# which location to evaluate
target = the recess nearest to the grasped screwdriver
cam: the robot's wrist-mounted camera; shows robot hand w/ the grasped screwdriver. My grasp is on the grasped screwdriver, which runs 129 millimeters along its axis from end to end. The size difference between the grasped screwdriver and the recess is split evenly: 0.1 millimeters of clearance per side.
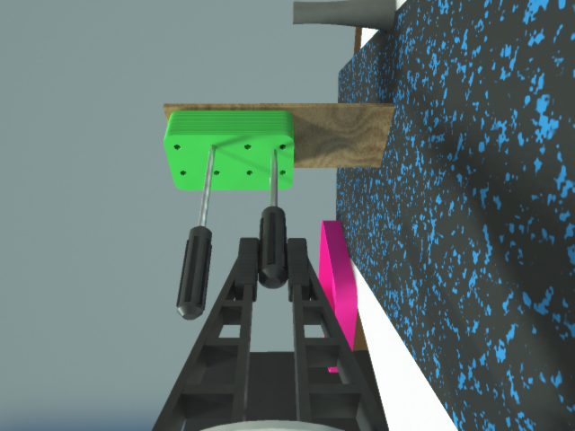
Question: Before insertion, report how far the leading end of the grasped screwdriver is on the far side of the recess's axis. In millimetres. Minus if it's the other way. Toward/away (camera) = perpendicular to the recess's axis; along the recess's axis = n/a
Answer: 2.5
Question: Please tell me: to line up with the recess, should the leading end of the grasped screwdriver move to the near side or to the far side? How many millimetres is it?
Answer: Near side, 2.5 mm
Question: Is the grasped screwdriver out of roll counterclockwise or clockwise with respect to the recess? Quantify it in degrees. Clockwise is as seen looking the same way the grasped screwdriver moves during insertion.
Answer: Unclear from this view: probably between 25° clockwise and 22° counterclockwise. I'd look again from closer, or from another side.
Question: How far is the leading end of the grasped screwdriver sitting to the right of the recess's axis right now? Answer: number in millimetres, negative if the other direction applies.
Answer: -6.0
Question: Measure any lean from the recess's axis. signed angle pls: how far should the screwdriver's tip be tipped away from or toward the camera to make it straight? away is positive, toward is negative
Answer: -16°
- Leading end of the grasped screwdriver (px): x=274, y=151
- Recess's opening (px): x=283, y=147
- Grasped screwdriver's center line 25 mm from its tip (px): x=273, y=168
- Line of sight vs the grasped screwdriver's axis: 25°
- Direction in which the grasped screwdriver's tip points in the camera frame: [-0.02, -0.56, 0.83]
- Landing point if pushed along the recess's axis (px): x=274, y=149
